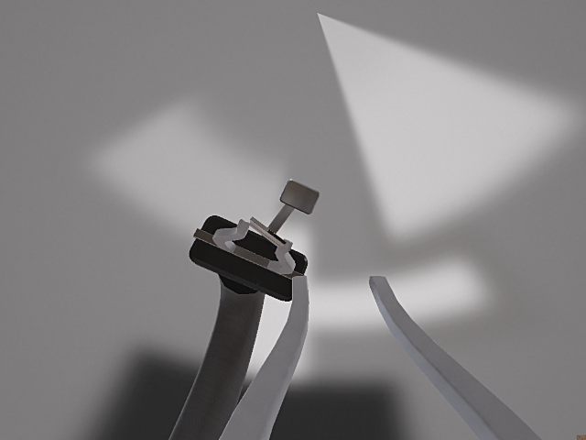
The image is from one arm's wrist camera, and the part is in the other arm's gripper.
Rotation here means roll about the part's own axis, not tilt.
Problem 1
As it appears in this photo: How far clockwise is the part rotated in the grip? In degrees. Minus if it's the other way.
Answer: 13
